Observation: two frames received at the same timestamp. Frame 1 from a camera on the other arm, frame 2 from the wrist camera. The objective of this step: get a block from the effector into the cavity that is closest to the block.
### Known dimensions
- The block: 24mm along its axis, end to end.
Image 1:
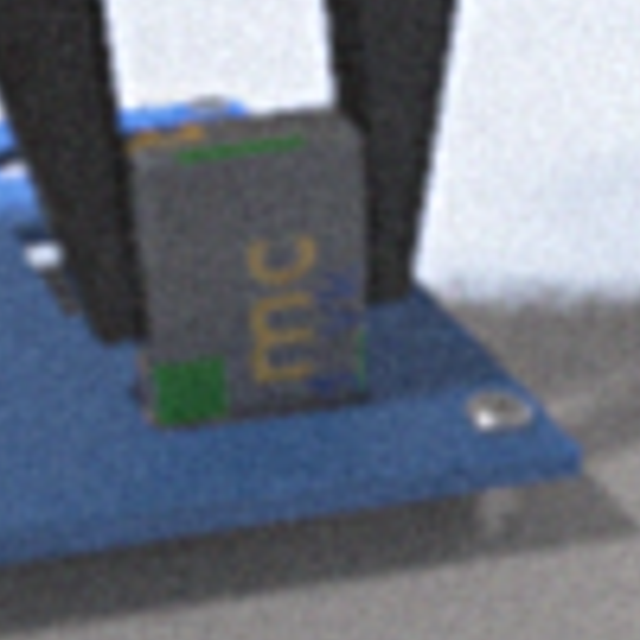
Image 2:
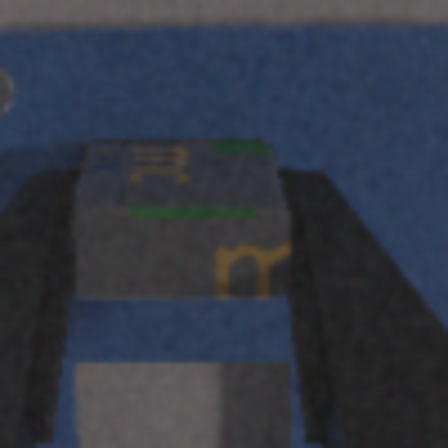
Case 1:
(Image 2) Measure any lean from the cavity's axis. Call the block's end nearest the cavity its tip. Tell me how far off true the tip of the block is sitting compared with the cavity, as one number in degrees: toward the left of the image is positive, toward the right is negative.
2.9°
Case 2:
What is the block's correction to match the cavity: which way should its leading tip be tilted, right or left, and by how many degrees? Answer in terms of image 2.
Right, 2.9 degrees
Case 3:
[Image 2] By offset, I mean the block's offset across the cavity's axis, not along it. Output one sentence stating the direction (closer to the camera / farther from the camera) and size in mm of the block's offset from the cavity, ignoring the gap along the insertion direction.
The block is 0.9 mm closer to the camera.
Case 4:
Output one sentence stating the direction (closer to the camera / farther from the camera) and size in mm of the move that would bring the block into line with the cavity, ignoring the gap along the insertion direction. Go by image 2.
Move it 0.9 mm farther from the camera.
